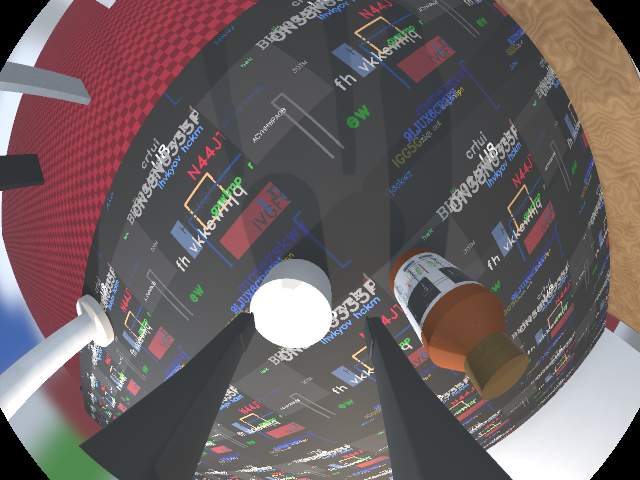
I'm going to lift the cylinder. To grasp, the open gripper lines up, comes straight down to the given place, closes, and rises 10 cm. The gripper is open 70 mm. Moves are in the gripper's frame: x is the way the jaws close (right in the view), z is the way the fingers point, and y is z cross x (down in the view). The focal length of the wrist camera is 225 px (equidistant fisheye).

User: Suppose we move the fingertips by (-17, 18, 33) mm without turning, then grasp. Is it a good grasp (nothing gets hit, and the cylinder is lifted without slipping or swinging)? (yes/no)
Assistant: yes

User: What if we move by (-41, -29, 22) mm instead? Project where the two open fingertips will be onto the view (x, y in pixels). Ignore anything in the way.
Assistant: (208, 264) and (302, 269)

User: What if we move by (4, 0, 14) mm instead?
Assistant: (265, 310) and (366, 313)

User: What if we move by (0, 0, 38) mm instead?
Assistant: (268, 295) and (357, 297)

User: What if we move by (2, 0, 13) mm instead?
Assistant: (262, 311) and (364, 314)
